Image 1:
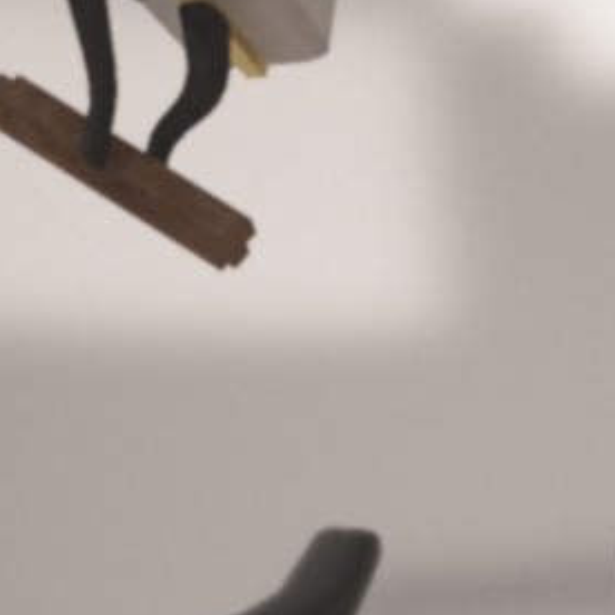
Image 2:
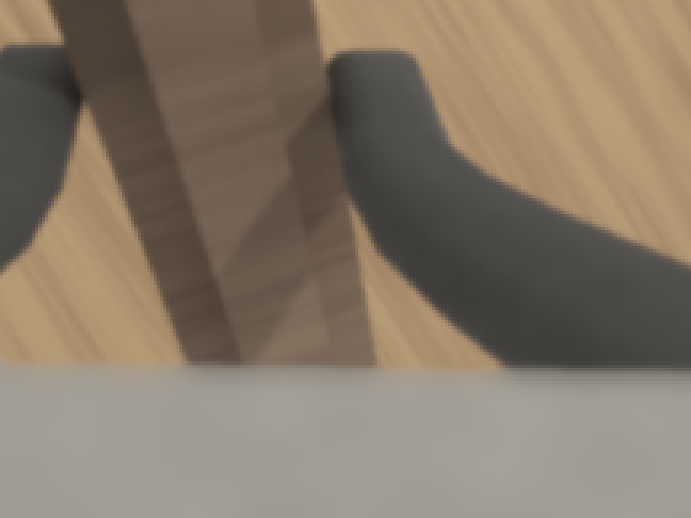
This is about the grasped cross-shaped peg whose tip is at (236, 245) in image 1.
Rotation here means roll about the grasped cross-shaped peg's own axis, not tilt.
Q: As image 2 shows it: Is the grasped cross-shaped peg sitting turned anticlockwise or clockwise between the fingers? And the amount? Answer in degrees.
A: anticlockwise, 16 deg
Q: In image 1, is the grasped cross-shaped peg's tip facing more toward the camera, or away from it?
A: toward
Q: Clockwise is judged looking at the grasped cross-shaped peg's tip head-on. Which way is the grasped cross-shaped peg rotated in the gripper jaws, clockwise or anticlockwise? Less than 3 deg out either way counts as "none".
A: clockwise
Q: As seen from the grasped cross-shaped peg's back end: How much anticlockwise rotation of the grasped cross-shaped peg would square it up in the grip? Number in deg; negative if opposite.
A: -16
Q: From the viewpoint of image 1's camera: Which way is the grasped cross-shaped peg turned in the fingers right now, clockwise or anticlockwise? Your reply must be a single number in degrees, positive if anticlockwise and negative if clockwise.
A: -16
